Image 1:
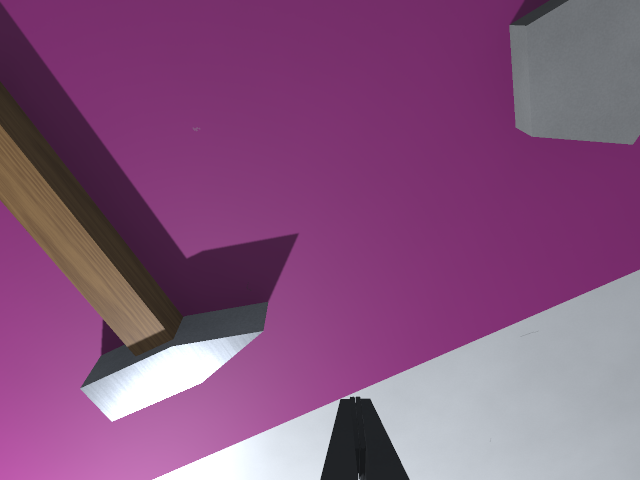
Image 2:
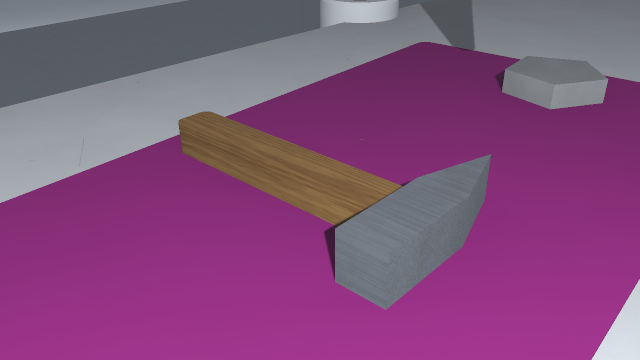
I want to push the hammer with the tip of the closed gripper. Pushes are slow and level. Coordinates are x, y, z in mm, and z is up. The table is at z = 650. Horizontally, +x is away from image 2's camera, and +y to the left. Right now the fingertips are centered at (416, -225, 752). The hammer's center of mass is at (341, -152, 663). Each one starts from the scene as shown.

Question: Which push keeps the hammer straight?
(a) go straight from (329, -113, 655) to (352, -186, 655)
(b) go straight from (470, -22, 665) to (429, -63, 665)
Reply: (b)
